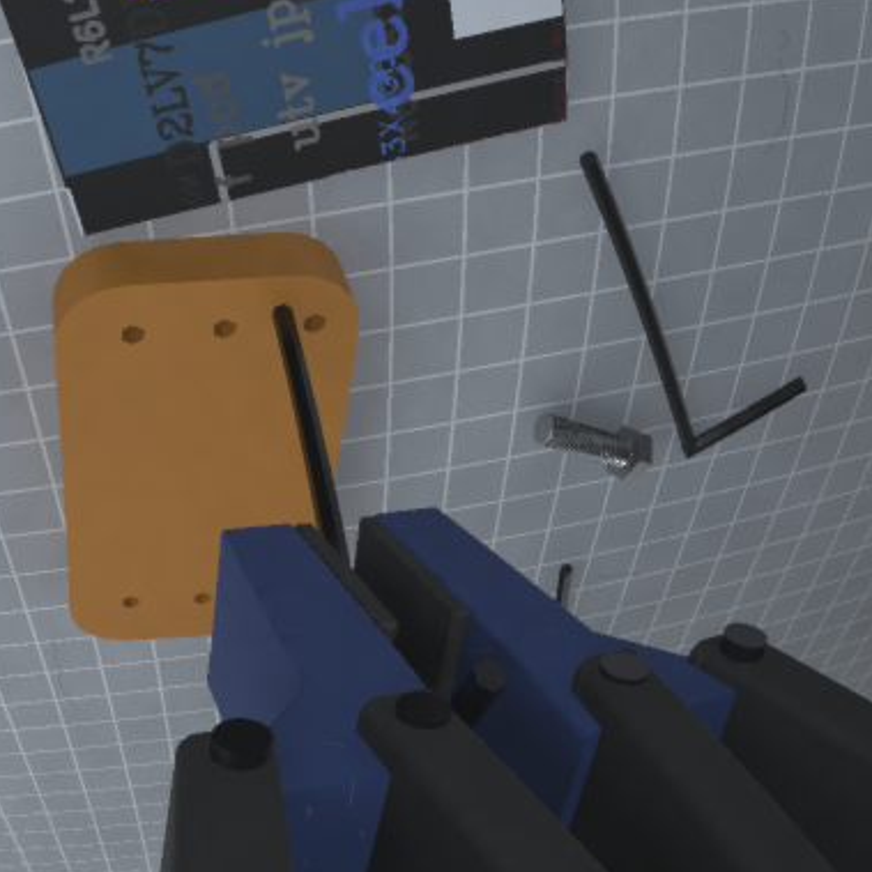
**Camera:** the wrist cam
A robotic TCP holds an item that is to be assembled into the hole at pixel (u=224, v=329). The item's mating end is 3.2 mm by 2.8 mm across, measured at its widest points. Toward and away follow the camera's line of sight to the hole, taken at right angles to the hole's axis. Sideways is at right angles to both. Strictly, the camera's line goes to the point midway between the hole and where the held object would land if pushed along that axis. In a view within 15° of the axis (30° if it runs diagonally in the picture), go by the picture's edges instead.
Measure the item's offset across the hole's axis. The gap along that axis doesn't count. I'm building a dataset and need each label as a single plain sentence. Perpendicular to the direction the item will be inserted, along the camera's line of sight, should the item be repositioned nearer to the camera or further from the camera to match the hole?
It should be repositioned further from the camera.

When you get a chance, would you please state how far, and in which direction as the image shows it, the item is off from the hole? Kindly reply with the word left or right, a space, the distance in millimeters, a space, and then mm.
right 8.9 mm

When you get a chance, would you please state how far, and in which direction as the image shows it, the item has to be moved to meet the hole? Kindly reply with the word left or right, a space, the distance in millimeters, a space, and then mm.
left 8.9 mm

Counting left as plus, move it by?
8.9 mm
